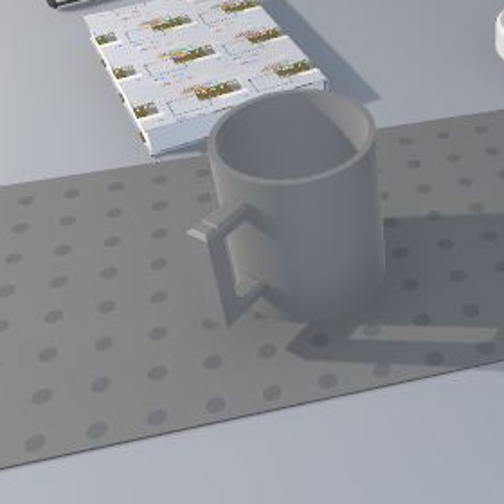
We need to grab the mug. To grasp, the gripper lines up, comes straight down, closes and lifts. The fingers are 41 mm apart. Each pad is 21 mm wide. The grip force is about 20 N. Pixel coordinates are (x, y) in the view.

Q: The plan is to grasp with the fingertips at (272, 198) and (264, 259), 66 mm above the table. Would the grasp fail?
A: No
